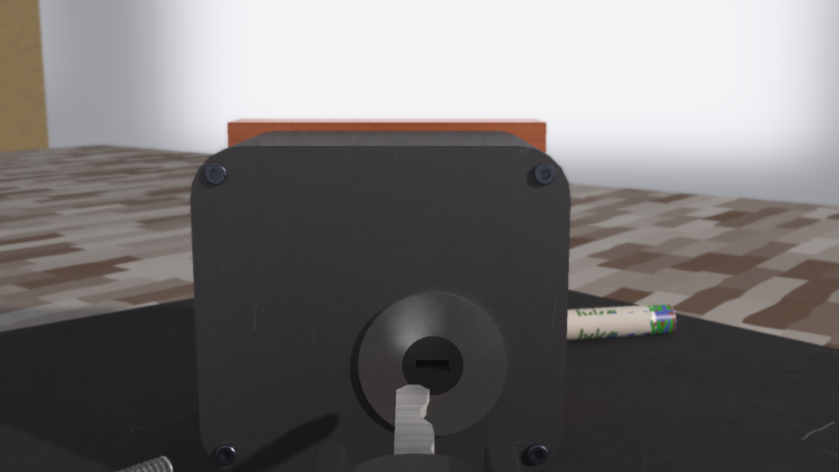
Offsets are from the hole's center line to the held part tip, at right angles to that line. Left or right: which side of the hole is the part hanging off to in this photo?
left
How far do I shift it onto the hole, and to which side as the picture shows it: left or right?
4 mm to the right
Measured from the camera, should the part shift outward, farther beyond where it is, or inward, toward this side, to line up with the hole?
Inward
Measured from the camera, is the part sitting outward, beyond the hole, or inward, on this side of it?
Outward
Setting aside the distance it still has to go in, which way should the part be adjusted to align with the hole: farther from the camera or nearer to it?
Nearer
